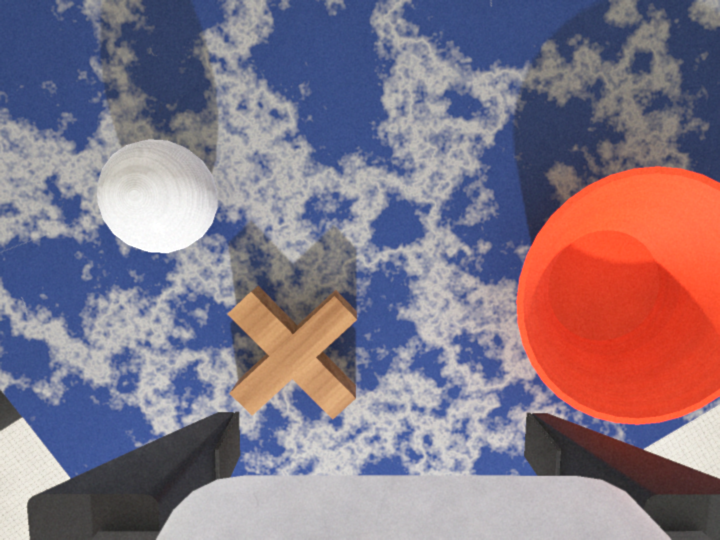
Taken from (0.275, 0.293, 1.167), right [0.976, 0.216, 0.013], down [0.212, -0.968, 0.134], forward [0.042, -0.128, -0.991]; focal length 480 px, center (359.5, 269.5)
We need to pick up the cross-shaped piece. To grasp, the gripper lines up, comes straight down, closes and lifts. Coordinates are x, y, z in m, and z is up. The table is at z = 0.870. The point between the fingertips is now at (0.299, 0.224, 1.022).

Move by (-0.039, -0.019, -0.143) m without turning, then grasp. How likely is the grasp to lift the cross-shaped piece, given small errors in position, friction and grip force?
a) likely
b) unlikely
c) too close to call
a
